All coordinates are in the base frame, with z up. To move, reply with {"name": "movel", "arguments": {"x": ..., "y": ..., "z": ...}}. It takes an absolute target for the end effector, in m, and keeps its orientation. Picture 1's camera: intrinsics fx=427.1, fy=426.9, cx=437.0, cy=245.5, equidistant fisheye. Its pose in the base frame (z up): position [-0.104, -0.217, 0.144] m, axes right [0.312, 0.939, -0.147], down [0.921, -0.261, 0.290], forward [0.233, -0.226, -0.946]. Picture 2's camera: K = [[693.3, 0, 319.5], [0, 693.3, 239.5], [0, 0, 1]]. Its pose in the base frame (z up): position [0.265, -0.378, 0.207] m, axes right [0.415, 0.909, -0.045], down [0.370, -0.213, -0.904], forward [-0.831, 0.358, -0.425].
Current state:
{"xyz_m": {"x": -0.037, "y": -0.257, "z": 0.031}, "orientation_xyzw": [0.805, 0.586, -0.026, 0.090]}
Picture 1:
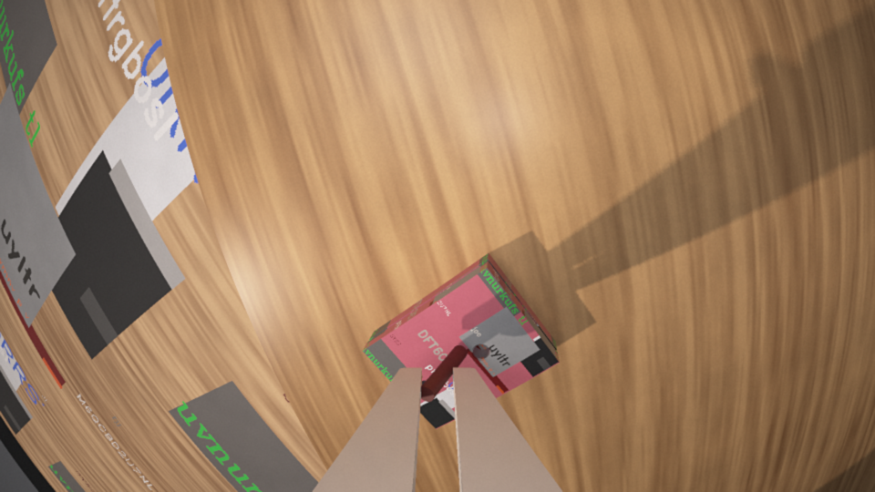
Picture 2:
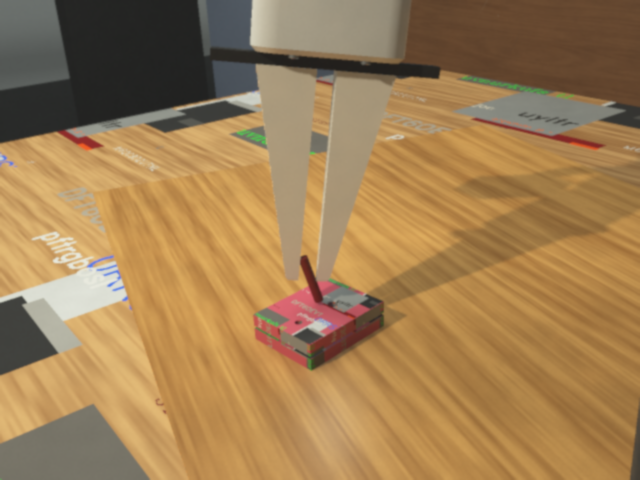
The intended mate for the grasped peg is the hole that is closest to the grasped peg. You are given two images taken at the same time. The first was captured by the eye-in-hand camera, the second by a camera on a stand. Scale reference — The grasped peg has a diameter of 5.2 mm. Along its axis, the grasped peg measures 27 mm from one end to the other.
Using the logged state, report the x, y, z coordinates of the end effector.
{"x": -0.037, "y": -0.257, "z": 0.031}
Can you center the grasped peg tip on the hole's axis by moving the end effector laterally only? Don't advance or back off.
{"name": "movel", "arguments": {"x": -0.034, "y": -0.251, "z": 0.031}}
